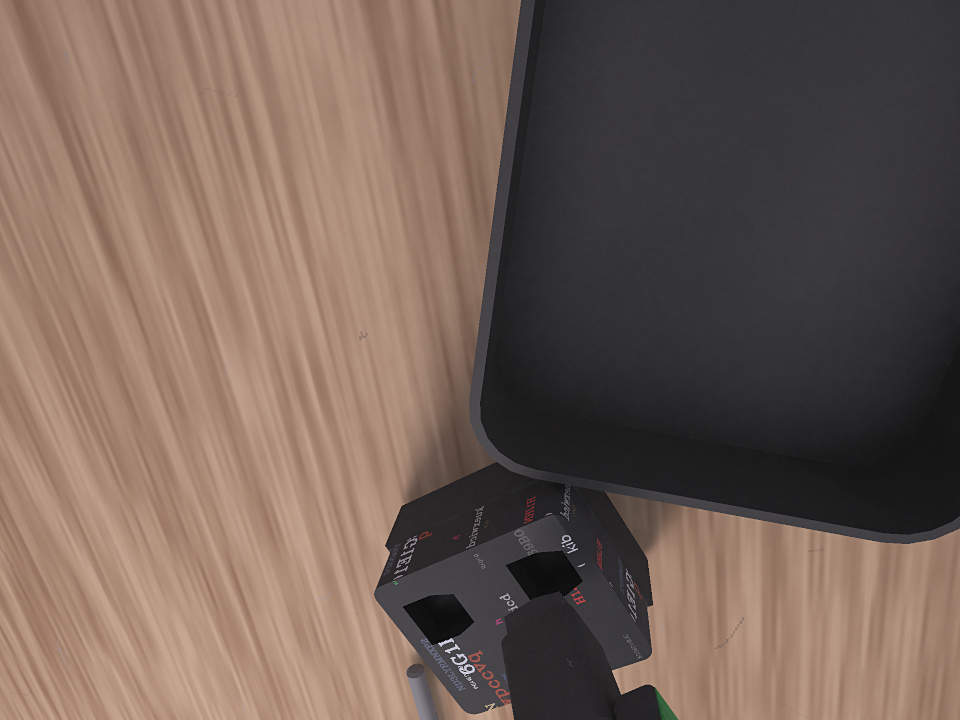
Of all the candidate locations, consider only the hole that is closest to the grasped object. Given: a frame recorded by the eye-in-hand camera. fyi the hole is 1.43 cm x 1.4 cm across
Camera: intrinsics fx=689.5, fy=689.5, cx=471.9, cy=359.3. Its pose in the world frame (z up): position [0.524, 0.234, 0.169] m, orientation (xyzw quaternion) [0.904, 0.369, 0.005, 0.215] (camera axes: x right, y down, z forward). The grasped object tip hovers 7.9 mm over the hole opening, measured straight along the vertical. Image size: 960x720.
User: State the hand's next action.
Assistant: Tilt the grasped object's back end 13° to the left and 10° away from the viewer, pivoting on its leading end. Move the grasped object 6 mm toward the viewer. Then push it straight in.
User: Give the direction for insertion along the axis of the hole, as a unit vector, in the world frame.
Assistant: [0.00, 0.00, -1.00]
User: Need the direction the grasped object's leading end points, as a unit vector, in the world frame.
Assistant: [-0.06, -0.27, -0.96]
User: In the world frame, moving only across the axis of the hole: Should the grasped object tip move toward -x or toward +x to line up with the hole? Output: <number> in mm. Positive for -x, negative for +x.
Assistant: 5
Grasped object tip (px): (544, 621)
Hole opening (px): (546, 576)
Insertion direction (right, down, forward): [0.15, -0.39, 0.91]
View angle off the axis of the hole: 41°
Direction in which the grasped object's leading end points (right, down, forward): [-0.07, -0.25, 0.97]
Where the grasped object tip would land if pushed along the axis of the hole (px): (546, 597)
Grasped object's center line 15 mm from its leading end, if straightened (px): (541, 673)
